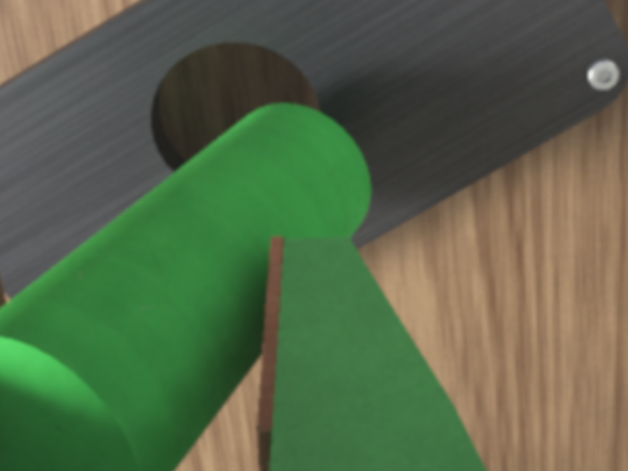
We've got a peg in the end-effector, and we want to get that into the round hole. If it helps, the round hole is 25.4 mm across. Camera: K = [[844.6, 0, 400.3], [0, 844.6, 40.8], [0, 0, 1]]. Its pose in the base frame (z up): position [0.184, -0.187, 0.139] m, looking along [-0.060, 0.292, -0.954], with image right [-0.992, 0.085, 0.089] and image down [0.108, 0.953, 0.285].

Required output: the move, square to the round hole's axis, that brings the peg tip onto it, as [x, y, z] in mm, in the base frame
[8.8, -5.4, 0.0]
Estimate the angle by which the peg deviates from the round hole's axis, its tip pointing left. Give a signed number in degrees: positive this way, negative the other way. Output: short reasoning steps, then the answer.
Tip at (297, 176)
50 mm back along its center line: (49, 428)
If it were straight, that would be at (281, 432)
The difference has a component of 234.3 px left
At about 11.69 px/mm, that's 234.3 / 11.69 = 20.0 mm
Its back end leans asin(20.0 / 50) = 24° that way, so its tip points right
Answer: -24
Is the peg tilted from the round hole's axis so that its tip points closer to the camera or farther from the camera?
closer
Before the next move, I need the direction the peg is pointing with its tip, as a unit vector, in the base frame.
[-0.42, 0.00, -0.91]
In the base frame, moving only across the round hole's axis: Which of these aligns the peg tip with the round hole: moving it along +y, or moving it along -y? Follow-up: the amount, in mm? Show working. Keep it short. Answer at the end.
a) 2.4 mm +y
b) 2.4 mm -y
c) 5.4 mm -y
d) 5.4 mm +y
Move right ≈ -9.9 mm, along [-0.96, 0.27, 0.00]
Move farther from the camera ≈ -2.8 mm, along [0.27, 0.96, 0.00]
y: -9.9 × 0.27 + -2.8 × 0.96 = -5.4 mm
Answer: c
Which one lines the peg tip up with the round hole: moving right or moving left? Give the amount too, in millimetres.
left, 9.9 mm
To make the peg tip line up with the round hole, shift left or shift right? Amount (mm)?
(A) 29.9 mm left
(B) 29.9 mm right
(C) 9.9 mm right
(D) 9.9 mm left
D
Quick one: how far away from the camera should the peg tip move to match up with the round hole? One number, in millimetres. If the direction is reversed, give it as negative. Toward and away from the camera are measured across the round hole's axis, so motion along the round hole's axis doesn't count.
-2.8
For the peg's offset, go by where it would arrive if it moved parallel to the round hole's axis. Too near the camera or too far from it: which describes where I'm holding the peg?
Too far from it.
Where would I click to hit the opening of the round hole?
(236, 122)
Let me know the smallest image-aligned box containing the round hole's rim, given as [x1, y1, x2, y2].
[150, 42, 320, 198]
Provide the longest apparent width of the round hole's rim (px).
170 px
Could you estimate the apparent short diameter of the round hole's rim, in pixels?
155 px
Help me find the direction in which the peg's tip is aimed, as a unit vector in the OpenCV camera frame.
[0.33, -0.31, 0.89]
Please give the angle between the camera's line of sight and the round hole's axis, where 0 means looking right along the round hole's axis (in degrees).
23°
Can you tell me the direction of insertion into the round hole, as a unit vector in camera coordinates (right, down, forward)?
[-0.09, -0.28, 0.95]
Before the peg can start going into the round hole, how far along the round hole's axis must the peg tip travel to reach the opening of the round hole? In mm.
10.0 mm
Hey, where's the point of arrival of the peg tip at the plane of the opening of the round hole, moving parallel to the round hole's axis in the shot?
(299, 148)
